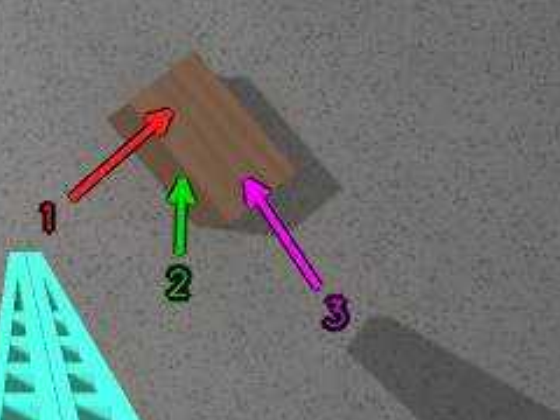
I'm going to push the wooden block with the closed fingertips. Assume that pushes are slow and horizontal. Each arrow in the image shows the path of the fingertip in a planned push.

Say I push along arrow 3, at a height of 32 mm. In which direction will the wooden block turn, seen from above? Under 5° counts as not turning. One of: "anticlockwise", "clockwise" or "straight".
straight
